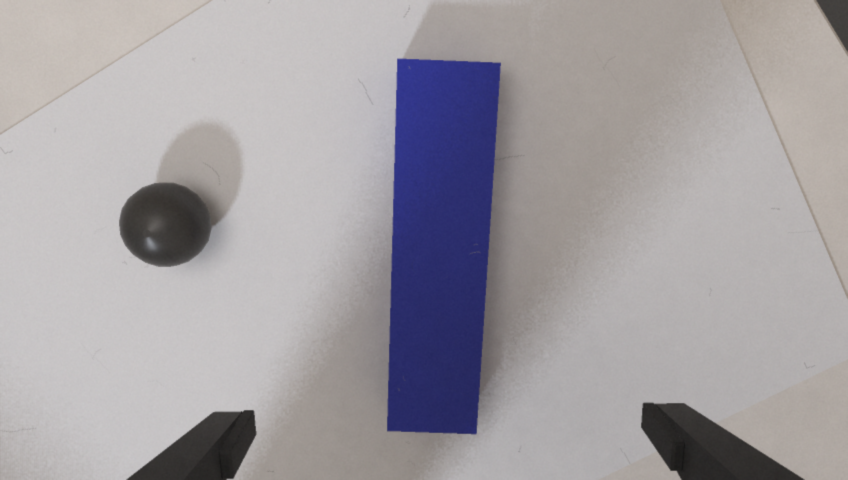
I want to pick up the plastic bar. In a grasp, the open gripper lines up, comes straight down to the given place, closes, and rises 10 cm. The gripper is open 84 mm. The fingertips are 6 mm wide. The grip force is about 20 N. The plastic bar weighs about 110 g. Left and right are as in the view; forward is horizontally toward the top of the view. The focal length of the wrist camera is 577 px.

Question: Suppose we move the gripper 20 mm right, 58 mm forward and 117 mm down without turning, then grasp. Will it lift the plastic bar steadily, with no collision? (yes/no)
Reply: yes

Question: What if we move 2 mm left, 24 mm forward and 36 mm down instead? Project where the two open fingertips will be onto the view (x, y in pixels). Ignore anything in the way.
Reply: [280, 272] and [591, 266]

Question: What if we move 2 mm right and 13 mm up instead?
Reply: [248, 456] and [676, 448]

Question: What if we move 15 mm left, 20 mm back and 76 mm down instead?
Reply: [279, 360] and [516, 356]

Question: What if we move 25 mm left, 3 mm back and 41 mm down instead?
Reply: [208, 355] and [499, 349]

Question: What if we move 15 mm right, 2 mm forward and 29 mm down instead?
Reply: [341, 358] and [657, 352]

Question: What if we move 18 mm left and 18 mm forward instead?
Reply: [164, 346] and [561, 338]
